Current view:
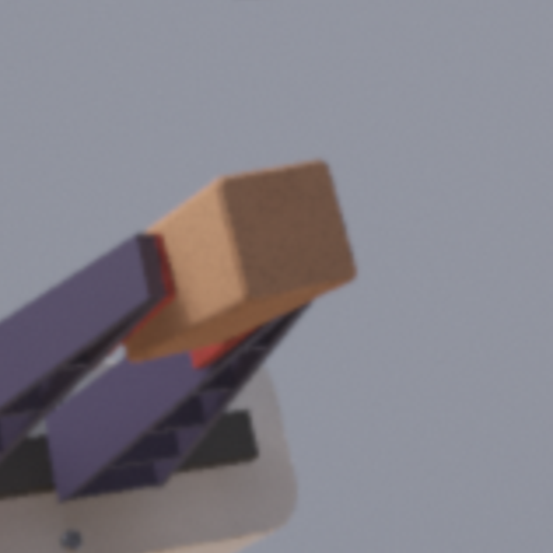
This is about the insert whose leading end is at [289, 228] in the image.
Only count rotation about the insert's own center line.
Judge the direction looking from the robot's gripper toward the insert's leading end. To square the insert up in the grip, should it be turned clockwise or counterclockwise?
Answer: counterclockwise

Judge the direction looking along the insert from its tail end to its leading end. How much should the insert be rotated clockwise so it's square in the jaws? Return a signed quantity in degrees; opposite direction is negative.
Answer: -6

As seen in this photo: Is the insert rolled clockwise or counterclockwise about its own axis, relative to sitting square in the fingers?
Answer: counterclockwise

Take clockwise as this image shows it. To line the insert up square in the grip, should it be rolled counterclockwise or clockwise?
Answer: clockwise
